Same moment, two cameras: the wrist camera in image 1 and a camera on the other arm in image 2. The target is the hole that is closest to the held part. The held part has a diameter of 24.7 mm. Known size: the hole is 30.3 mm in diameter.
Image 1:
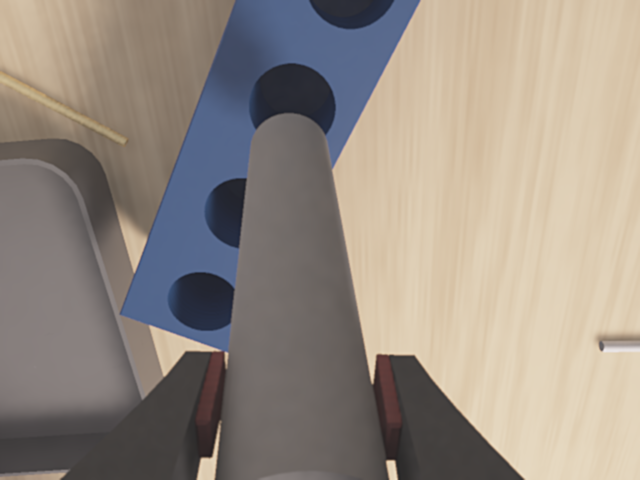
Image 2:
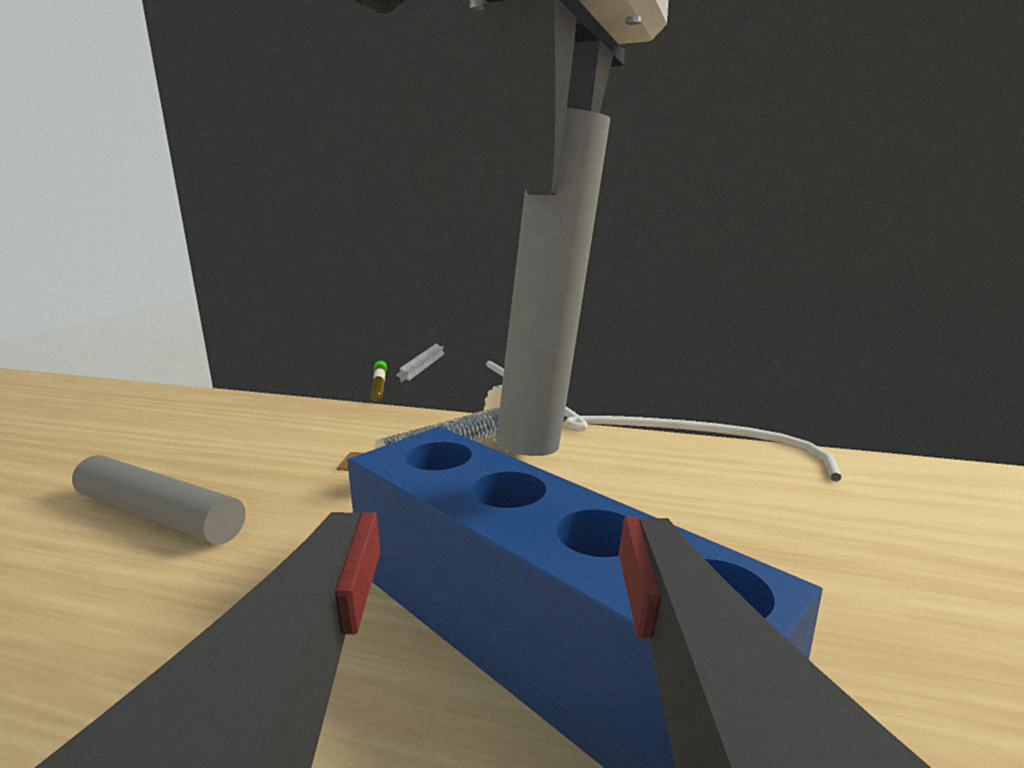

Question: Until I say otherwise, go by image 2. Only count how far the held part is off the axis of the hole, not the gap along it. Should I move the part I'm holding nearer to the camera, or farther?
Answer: I should move it farther.
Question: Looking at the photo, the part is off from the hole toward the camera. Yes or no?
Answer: Yes
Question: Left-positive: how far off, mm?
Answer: -7.5 mm
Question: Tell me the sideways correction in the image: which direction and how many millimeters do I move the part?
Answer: Left, 7.5 mm
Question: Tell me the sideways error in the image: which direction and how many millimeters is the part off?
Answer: Right, 7.5 mm
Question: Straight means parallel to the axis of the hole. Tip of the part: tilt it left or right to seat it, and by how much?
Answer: Right by 7°
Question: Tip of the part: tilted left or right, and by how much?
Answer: Left by 7°
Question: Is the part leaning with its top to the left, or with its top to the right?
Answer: Top to the right
